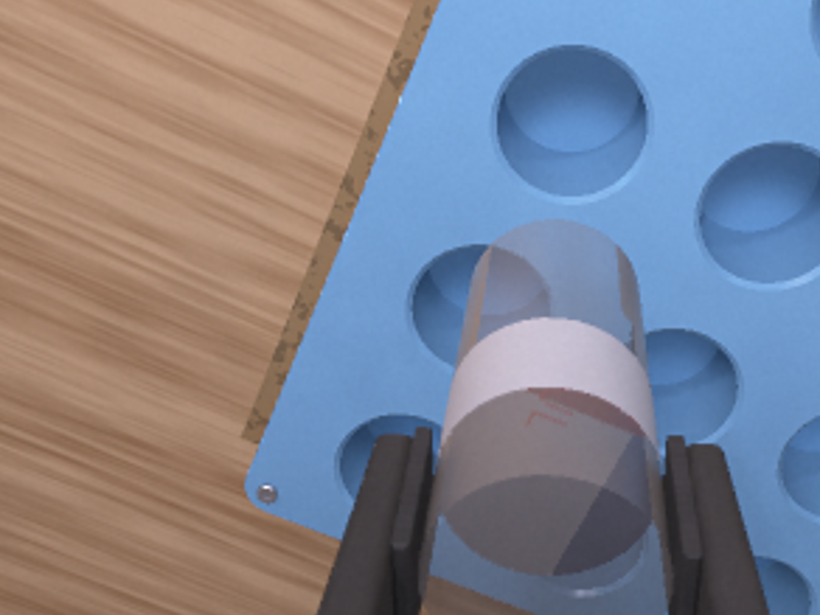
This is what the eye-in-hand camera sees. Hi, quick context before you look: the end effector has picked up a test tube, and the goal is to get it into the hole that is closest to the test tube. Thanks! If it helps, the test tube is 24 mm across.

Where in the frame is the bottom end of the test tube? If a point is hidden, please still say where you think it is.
(554, 295)
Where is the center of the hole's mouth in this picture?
(571, 127)
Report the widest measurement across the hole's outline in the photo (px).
152 px
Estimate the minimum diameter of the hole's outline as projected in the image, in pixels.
146 px
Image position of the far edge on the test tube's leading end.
(553, 362)
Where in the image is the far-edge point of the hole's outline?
(570, 198)
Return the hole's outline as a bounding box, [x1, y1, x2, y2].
[496, 51, 647, 198]
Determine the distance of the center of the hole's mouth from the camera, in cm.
21.2 cm
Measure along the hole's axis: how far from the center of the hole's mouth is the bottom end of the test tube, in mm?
55.9 mm
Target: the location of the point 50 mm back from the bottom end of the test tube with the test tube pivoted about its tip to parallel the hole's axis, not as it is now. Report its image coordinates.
(547, 502)
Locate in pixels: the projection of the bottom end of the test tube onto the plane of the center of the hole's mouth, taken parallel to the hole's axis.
(558, 166)
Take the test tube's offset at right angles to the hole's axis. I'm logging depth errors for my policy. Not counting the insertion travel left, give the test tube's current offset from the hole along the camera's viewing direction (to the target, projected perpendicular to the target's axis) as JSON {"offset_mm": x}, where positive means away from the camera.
{"offset_mm": 7.6}
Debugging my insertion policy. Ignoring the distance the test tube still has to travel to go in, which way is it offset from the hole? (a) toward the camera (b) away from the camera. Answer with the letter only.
b
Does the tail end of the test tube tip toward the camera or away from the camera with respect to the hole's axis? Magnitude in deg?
0°
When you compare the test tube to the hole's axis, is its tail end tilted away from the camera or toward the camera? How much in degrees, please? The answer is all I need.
0°
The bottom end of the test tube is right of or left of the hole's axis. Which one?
left
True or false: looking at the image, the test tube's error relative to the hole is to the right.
False
